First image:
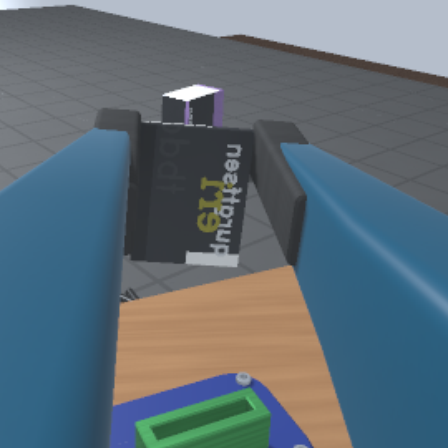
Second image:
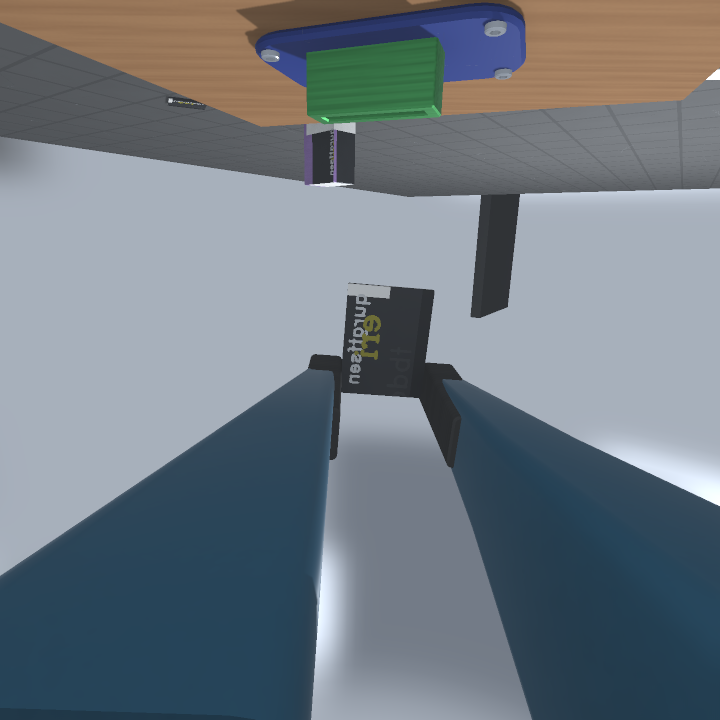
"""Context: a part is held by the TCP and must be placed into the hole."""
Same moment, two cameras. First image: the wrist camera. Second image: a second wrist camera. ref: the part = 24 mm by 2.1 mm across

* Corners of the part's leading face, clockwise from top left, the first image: (130, 256), (235, 263), (237, 267), (129, 261)
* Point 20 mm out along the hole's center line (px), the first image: (207, 347)
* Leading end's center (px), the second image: (391, 286)
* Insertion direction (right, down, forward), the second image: [0.02, -0.96, -0.27]
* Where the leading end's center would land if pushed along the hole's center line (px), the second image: (397, 117)
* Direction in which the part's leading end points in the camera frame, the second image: [0.09, -0.96, -0.28]
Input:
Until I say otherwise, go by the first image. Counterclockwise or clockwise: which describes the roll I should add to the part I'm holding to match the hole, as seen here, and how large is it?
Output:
Counterclockwise, 21.6°.
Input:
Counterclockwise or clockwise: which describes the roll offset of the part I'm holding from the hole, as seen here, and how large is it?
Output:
Clockwise, 21.6°.
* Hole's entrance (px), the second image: (373, 116)
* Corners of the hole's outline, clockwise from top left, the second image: (322, 117), (422, 111), (426, 115), (329, 121)
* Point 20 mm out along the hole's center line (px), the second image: (371, 201)
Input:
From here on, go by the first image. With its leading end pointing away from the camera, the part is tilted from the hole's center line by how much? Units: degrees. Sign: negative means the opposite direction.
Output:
-1.0
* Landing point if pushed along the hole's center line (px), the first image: (178, 415)
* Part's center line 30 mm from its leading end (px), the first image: (196, 135)
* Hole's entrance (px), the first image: (204, 417)
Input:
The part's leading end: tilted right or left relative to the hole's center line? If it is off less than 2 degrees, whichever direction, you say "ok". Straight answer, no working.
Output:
Left
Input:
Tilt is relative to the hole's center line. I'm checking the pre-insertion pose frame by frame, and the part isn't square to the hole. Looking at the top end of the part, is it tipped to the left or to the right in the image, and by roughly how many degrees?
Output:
To the right, about 3.7°
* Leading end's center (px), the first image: (183, 262)
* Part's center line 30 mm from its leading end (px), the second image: (380, 388)
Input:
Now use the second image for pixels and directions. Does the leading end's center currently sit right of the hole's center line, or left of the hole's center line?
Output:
Right
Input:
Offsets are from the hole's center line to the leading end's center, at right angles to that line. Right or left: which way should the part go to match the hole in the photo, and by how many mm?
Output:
Left, 6 mm
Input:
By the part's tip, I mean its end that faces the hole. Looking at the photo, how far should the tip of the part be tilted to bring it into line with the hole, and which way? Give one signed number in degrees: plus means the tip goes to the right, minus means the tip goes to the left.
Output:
-3.8°
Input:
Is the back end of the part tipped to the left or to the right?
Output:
left
